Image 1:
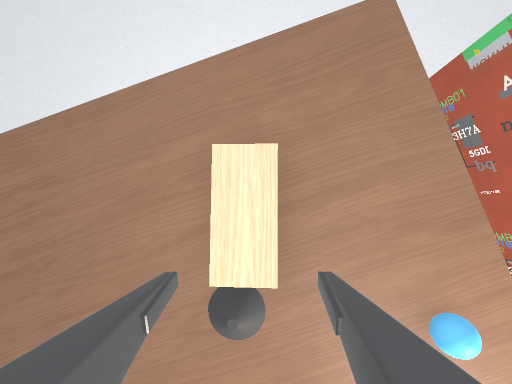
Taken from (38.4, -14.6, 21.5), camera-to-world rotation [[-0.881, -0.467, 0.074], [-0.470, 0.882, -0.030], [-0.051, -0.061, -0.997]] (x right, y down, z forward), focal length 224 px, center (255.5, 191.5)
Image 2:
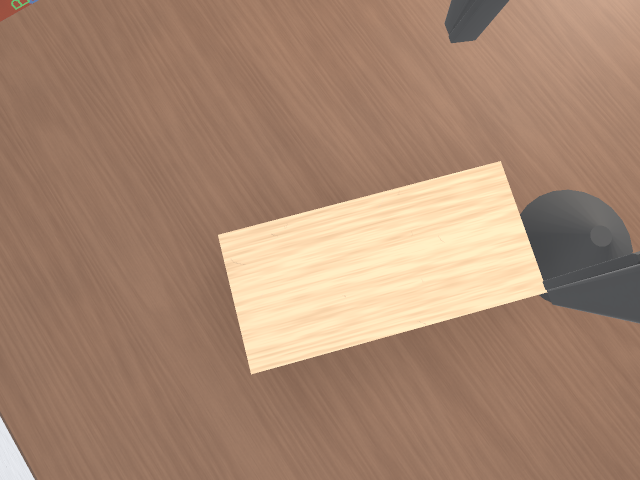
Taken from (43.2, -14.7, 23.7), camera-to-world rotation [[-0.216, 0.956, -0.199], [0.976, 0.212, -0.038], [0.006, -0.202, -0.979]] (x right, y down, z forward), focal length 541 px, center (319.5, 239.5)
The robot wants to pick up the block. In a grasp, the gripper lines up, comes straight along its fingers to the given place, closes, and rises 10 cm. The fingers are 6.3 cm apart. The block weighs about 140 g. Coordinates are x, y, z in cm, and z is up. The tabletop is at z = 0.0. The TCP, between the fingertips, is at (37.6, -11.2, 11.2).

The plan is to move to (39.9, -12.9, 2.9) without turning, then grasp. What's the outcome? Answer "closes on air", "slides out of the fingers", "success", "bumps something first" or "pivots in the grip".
success
